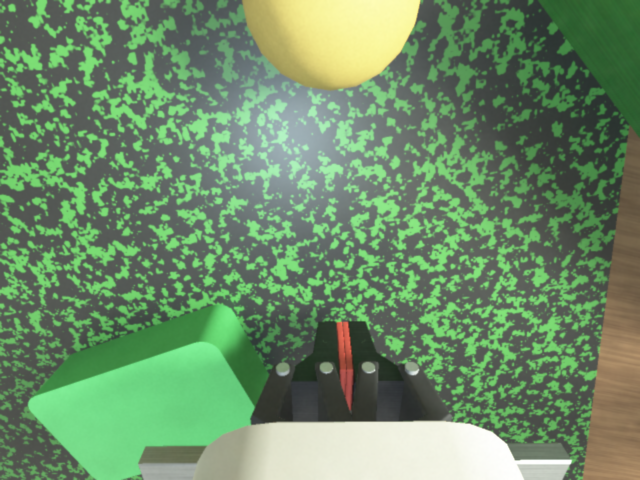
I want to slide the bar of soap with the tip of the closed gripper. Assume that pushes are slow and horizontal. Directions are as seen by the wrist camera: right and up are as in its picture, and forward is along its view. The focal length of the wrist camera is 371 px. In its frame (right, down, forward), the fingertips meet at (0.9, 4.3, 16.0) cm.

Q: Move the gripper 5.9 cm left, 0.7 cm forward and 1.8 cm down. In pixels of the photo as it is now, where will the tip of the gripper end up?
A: (210, 375)

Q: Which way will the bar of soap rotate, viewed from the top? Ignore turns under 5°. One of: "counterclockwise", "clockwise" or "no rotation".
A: no rotation
